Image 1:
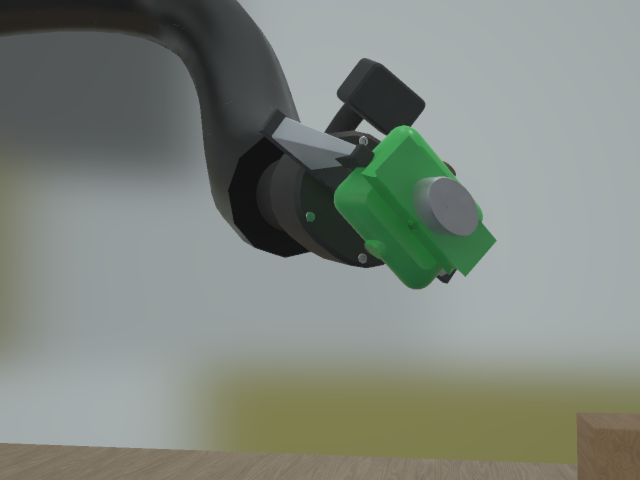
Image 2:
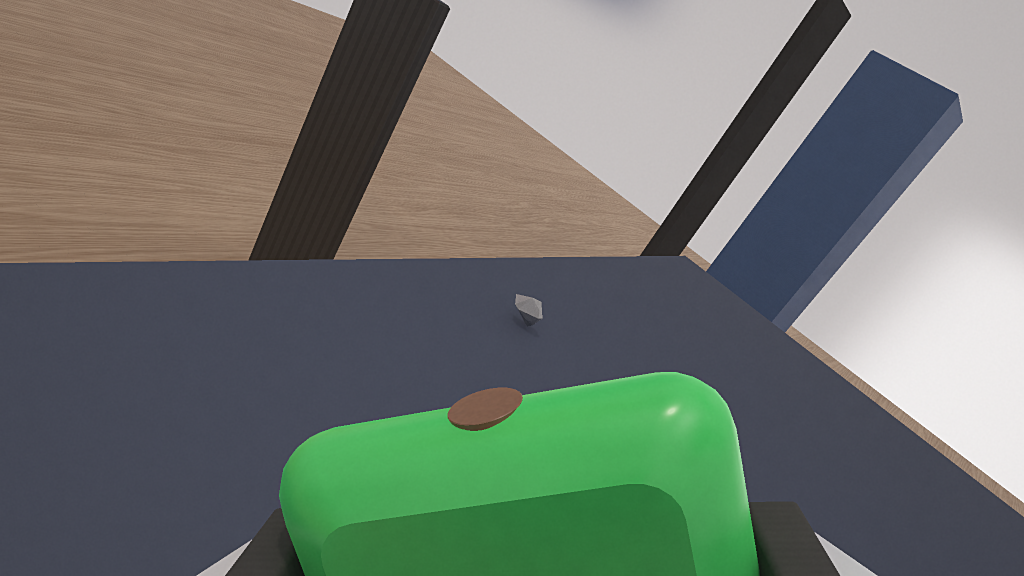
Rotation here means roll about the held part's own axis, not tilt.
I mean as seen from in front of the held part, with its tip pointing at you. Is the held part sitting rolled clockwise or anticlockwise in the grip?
clockwise
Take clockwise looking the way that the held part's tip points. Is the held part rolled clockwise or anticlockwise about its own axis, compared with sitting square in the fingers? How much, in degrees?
anticlockwise, 9.5 degrees
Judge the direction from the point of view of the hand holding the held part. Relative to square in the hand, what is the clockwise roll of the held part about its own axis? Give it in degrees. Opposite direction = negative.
-9.5
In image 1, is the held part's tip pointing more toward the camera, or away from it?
toward
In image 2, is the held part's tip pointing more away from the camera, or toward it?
away
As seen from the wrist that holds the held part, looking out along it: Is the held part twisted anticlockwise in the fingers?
yes
